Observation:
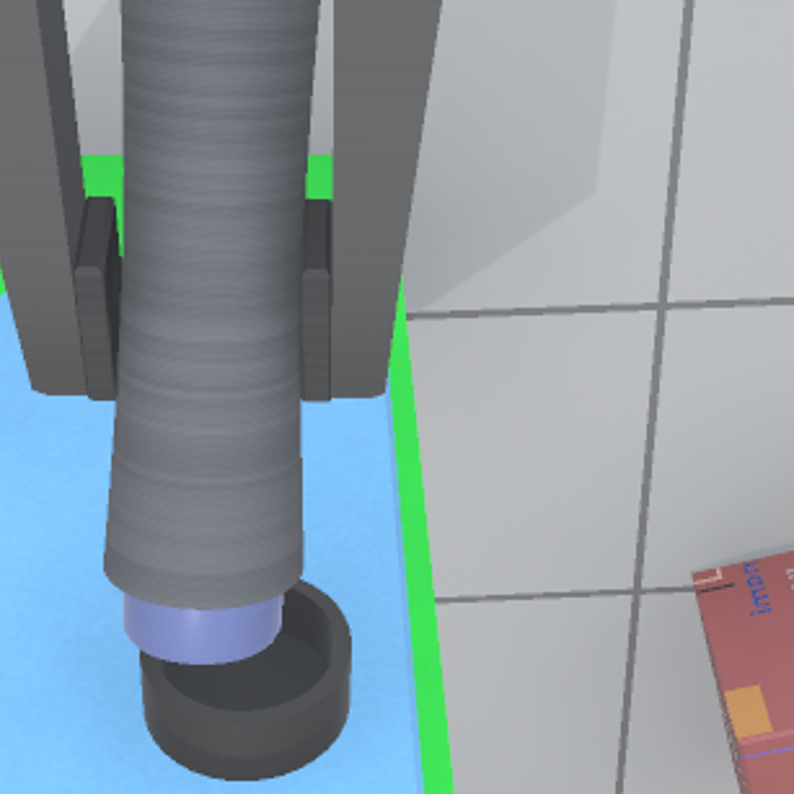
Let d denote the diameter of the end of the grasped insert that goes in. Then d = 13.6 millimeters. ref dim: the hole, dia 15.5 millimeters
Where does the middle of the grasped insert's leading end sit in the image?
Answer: (202, 627)
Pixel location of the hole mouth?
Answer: (246, 642)
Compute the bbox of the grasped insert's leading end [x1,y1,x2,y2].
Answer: [126, 593, 276, 664]
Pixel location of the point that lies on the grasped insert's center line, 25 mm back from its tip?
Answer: (210, 350)
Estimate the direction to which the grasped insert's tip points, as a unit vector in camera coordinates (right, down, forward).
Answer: [-0.06, 0.96, 0.28]
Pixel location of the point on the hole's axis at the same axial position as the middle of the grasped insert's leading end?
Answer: (245, 625)
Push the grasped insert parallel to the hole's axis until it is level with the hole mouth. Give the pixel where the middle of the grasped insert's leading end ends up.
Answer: (202, 644)
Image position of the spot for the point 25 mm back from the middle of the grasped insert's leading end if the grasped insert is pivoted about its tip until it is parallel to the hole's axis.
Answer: (192, 396)
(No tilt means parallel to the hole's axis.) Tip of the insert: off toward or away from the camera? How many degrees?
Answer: Toward, 17°
